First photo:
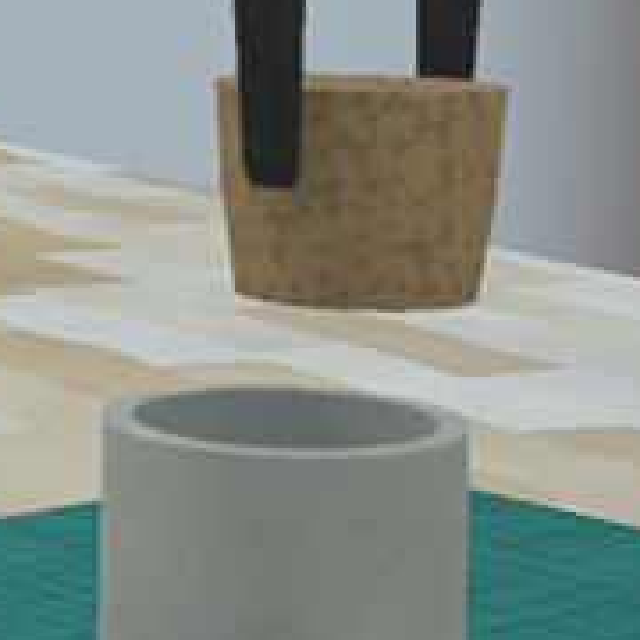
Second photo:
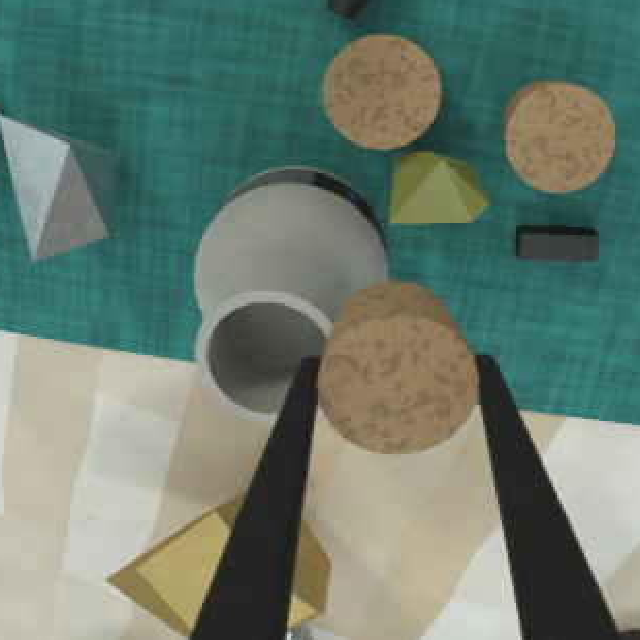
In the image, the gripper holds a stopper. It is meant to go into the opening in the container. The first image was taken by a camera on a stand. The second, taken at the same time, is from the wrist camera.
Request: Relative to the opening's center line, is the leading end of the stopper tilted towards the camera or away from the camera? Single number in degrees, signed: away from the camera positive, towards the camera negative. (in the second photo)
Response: 0.5

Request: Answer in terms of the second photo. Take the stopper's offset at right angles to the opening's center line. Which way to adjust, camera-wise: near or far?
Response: Far.

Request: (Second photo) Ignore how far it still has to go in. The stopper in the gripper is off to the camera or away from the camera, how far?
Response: To the camera, 15 mm.

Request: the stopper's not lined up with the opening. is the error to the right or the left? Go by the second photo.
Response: to the right

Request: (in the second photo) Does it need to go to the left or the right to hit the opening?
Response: left
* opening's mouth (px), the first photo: (284, 417)
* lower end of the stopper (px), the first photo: (354, 294)
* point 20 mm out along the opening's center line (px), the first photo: (288, 217)
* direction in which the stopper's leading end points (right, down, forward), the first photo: [-0.02, 1.00, 0.03]
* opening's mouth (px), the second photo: (269, 360)
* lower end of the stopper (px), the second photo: (393, 334)
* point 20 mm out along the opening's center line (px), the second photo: (257, 406)
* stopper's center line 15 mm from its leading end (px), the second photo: (396, 368)
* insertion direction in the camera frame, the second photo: [-0.06, -0.45, 0.89]
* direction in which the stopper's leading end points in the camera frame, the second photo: [-0.08, -0.45, 0.89]
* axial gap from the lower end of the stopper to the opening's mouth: 8 mm
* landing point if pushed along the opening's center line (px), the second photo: (393, 319)
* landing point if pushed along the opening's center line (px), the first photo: (353, 365)

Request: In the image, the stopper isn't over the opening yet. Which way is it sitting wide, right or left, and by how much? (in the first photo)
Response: Right, 7 mm

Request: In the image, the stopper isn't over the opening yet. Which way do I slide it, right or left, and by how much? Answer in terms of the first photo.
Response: Left, 7 mm
